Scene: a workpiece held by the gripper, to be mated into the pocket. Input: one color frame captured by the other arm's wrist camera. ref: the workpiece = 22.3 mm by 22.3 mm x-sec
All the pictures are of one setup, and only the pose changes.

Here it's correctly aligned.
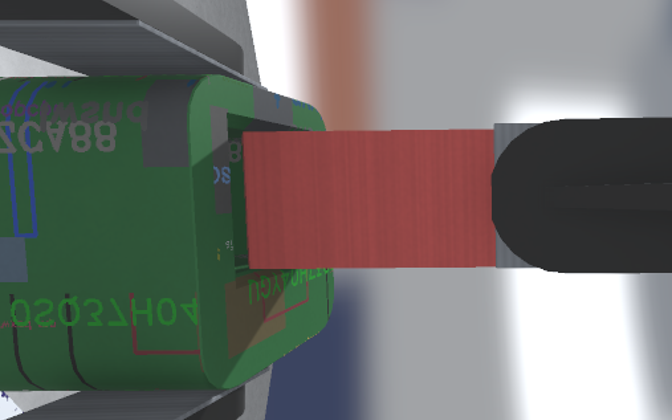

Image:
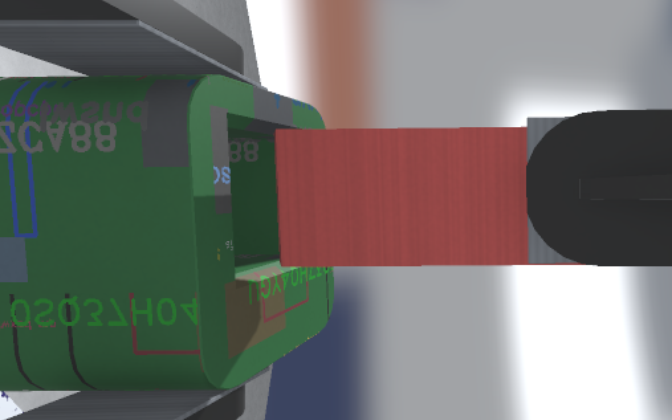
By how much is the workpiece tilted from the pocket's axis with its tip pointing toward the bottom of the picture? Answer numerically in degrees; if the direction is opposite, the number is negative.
0
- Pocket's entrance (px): (278, 198)
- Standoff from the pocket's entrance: 5.4 mm

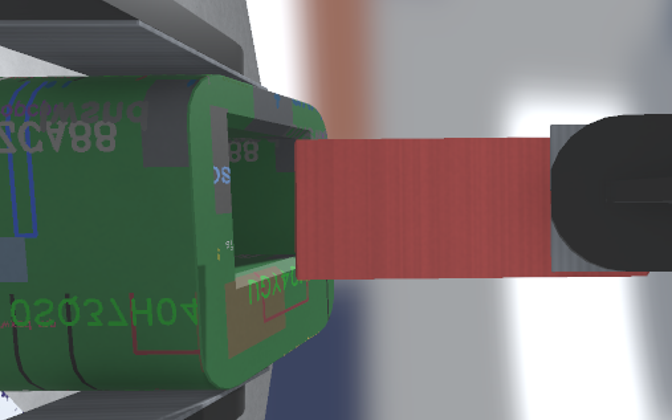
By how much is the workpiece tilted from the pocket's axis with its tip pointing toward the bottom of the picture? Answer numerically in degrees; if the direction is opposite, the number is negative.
0
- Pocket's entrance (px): (278, 198)
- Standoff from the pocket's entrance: 9.1 mm

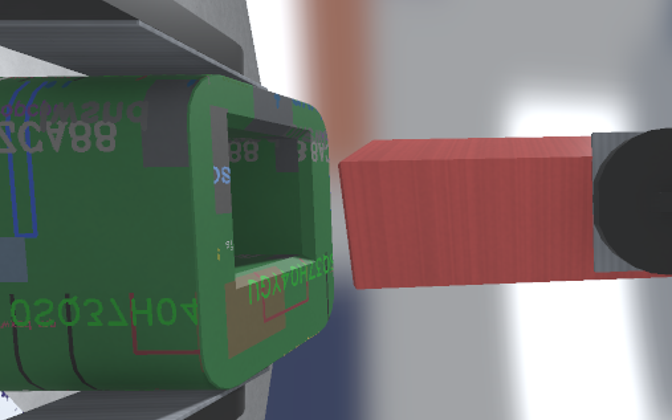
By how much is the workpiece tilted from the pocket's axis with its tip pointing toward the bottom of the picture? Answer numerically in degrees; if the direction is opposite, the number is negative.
+1
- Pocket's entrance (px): (278, 198)
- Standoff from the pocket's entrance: 15.1 mm

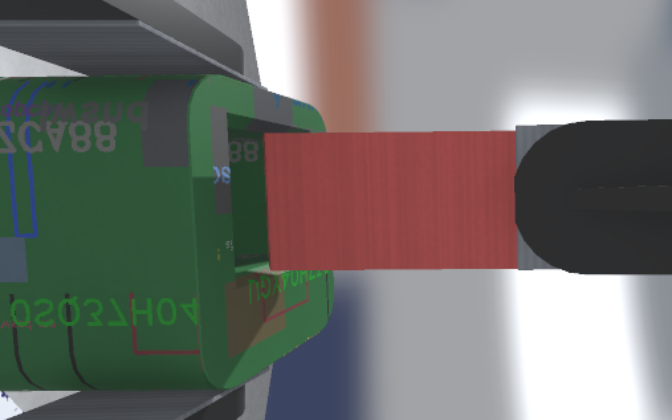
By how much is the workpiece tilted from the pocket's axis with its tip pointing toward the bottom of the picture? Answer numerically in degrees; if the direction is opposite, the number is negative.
0
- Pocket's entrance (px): (278, 198)
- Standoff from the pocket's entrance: 3.6 mm
